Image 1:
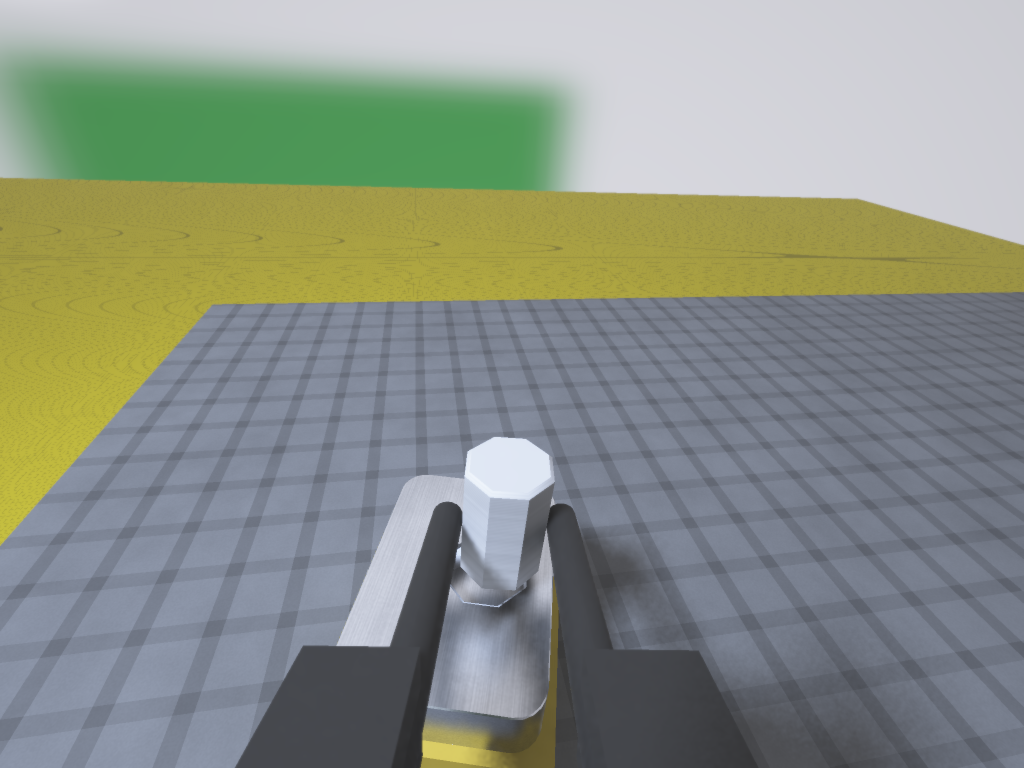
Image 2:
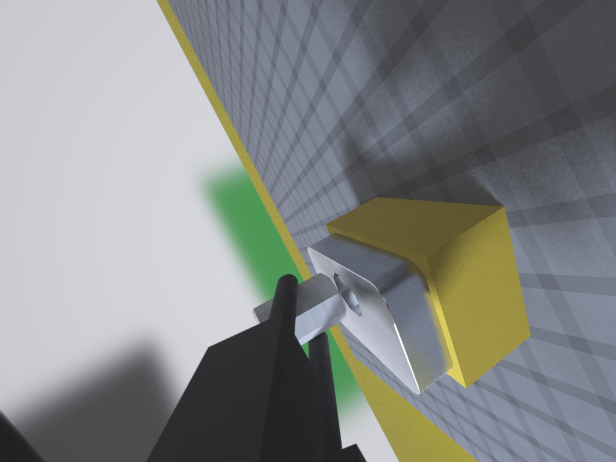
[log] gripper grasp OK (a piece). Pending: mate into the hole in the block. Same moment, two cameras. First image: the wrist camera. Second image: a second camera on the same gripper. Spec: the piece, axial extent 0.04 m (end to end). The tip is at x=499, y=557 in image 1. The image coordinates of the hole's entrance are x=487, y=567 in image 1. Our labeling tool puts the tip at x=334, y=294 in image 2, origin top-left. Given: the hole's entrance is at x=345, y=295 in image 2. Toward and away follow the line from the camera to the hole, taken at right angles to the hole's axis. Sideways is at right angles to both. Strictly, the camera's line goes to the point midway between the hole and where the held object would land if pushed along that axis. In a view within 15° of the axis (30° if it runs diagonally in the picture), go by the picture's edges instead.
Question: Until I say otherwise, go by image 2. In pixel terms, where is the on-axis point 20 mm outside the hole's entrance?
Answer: x=312, y=315
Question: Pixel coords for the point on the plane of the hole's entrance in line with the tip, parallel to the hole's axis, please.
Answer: x=343, y=288
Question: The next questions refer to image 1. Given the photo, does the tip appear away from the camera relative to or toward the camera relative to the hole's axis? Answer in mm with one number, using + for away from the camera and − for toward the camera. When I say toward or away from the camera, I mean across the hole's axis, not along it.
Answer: -0.2
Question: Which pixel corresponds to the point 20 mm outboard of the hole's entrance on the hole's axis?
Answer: x=488, y=525
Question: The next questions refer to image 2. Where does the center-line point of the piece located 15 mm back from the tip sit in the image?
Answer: x=308, y=308
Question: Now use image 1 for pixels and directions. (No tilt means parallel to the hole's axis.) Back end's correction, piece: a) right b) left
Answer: b
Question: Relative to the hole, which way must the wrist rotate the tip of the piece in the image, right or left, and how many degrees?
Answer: Right, 2 degrees
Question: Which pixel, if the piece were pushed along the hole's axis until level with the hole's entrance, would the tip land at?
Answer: x=498, y=568
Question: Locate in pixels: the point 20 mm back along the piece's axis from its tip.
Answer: x=504, y=513
